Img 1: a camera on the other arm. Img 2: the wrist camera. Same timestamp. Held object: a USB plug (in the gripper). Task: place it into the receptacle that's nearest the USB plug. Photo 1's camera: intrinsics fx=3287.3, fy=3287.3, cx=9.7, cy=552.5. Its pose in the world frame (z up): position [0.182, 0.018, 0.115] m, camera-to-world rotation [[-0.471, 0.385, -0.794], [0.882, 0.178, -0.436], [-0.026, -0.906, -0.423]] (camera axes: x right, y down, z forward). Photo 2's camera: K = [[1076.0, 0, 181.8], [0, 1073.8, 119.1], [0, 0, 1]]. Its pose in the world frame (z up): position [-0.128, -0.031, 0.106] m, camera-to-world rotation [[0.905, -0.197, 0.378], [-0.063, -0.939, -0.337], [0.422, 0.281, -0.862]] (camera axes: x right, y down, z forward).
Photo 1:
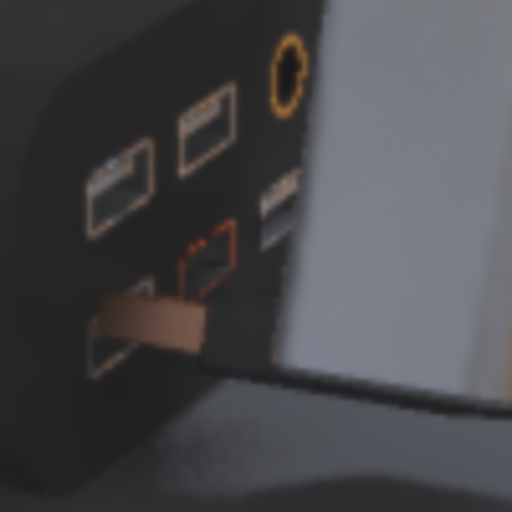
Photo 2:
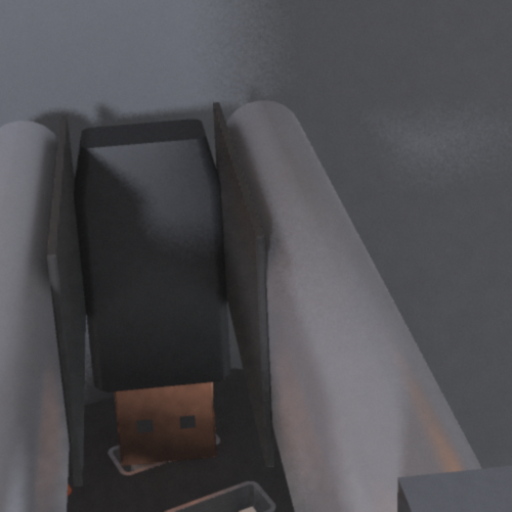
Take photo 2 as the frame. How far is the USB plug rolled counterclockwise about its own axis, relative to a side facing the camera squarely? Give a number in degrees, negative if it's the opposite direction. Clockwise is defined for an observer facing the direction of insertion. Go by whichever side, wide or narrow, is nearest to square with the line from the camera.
1
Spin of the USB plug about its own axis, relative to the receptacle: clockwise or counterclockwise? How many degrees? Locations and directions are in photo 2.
Clockwise, 21°
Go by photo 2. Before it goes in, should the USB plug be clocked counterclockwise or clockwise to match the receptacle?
counterclockwise
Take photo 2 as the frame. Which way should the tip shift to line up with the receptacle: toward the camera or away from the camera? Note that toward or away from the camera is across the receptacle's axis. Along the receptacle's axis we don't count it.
Away
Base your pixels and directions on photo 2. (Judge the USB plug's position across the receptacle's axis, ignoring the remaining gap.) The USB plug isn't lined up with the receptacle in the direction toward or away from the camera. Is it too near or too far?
Too near
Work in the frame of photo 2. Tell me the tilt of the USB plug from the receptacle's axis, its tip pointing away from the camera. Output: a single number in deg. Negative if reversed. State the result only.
0
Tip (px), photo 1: (122, 314)
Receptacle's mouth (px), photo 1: (120, 327)
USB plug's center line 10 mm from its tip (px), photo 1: (215, 330)
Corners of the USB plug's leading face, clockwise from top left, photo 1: (99, 289), (151, 293), (144, 338), (92, 336)
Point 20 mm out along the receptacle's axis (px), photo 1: (309, 359)
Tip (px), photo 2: (168, 451)
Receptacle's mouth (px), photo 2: (164, 446)
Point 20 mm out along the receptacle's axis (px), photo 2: (152, 308)
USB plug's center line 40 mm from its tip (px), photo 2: (144, 158)
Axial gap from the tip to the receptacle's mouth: 0.2 mm
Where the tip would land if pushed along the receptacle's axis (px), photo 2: (168, 452)
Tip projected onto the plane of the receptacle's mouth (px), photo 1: (120, 314)
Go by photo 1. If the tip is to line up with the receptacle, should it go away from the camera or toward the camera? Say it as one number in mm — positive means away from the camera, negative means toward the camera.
0.5
